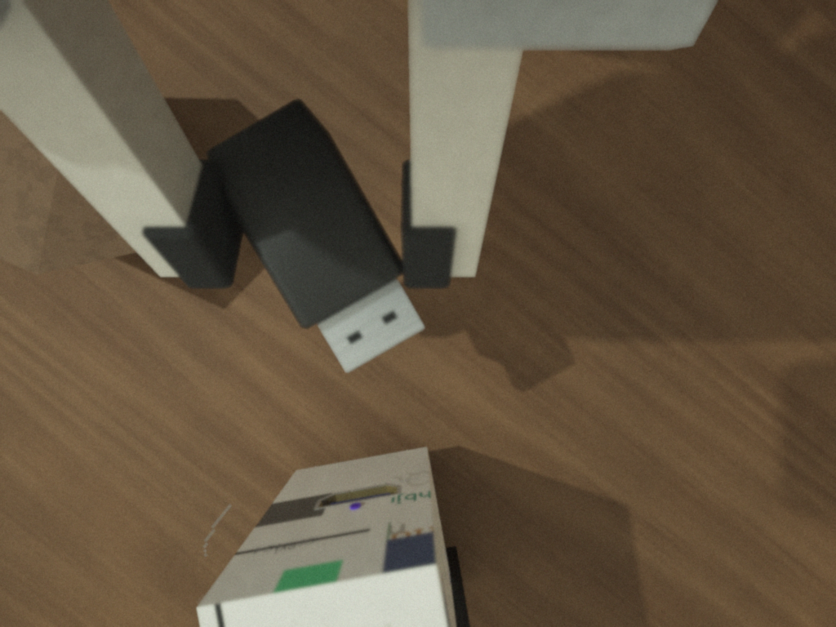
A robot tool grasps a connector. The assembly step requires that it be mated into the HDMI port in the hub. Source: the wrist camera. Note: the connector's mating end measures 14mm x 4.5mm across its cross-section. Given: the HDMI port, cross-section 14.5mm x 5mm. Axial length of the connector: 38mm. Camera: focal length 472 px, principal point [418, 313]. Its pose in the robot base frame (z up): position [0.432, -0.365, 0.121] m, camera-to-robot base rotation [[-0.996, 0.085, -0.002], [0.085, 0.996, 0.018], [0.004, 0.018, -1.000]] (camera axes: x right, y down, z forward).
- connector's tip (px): [386, 348]
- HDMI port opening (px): [359, 495]
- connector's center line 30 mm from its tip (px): [287, 180]
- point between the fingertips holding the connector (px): [322, 253]
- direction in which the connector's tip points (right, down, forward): [0.49, 0.86, 0.10]
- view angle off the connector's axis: 82°
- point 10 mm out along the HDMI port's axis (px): [349, 442]
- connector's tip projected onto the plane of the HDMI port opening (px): [416, 514]
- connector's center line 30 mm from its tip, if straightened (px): [352, 161]
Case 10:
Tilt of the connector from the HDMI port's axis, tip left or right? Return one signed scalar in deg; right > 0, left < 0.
20
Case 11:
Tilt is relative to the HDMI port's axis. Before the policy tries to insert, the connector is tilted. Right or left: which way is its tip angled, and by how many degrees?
Right, 20 degrees
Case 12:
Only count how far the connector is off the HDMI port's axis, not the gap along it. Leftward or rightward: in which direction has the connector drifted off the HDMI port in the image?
Rightward
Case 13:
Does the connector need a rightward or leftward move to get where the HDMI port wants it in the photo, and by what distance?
Leftward, 9.0 mm
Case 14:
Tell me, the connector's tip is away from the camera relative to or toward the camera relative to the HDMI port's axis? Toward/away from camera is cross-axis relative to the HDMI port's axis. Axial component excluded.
toward
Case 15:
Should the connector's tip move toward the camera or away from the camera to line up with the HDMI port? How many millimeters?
away, 13.8 mm
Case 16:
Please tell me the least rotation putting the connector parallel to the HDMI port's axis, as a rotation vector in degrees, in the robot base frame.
[5, 0, -20]
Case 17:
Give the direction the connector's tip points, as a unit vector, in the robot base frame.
[-0.42, 0.90, -0.08]
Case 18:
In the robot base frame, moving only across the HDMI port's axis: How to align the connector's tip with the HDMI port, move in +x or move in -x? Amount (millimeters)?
+x, 10.8 mm
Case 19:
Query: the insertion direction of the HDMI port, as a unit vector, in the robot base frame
[-0.09, 1.00, 0.00]
